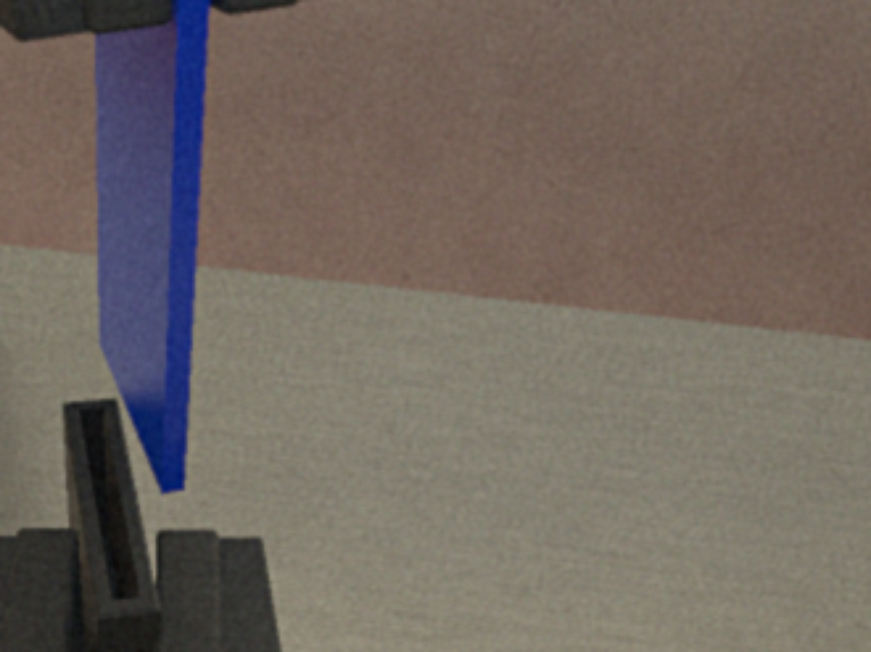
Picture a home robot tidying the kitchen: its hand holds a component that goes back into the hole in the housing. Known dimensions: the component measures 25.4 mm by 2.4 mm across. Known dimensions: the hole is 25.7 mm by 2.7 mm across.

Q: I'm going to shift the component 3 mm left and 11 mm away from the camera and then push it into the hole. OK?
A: No. That move goes the wrong way. Tilt the component's back end 5° toward the camera, pivoting on its tip. Roll it 6° clockwise, as seen from its back end. Move the component 3 mm left and 11 mm toward the camera. Then guide it straight in.
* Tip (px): (139, 413)
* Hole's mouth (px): (107, 497)
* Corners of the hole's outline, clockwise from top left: (78, 409), (104, 406), (140, 597), (112, 600)
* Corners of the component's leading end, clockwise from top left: (98, 344), (119, 341), (184, 492), (161, 496)
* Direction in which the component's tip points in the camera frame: [-0.06, 0.70, 0.71]
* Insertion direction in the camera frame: [-0.06, 0.64, 0.77]
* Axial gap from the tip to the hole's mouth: 1 mm
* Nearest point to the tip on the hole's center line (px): (107, 489)
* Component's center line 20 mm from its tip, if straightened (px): (140, 258)
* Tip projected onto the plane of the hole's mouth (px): (139, 422)
